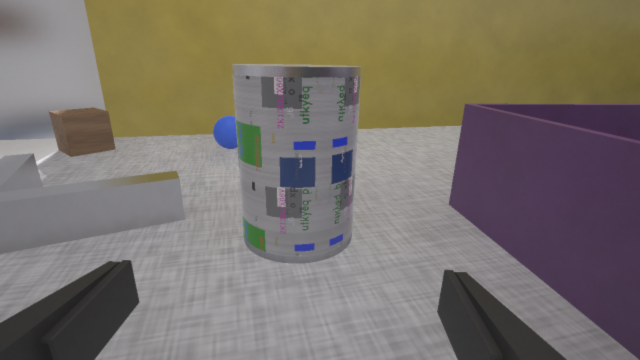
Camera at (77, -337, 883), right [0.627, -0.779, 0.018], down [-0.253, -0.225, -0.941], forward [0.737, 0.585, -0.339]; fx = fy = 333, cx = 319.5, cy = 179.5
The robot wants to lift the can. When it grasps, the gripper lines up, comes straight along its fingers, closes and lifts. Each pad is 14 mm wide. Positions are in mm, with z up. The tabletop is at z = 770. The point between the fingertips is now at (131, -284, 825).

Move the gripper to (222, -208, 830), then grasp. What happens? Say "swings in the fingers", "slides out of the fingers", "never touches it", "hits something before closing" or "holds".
holds
